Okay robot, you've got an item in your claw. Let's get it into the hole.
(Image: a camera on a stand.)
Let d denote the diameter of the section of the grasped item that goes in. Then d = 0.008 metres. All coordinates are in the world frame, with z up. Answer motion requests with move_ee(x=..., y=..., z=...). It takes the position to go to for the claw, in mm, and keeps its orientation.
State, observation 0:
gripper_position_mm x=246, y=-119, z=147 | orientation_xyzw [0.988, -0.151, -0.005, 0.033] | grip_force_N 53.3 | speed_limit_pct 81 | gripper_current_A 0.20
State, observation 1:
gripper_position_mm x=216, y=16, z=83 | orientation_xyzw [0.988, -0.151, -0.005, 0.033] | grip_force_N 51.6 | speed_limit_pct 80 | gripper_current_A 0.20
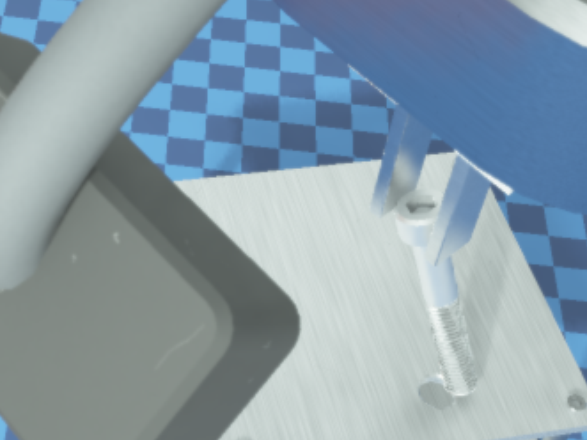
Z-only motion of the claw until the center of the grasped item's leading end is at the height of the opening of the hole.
move_ee(x=216, y=16, z=81)
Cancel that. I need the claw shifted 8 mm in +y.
move_ee(x=216, y=24, z=83)
